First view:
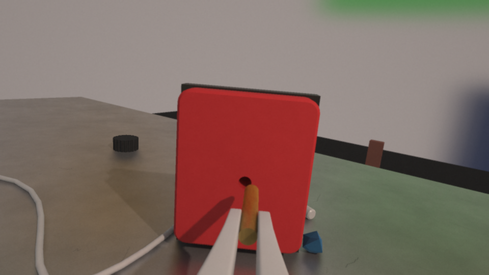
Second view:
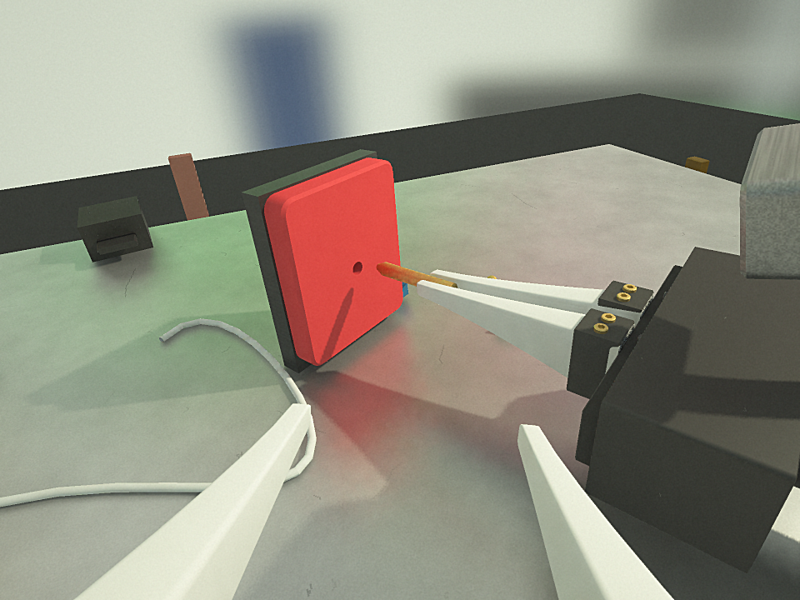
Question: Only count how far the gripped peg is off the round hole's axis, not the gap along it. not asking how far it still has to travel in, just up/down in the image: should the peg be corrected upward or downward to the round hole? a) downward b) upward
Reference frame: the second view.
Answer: a

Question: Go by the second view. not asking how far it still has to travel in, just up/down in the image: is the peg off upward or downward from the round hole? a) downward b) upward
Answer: b

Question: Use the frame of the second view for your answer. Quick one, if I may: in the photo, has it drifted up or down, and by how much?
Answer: Up, 4 mm

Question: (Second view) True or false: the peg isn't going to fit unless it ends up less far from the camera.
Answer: True
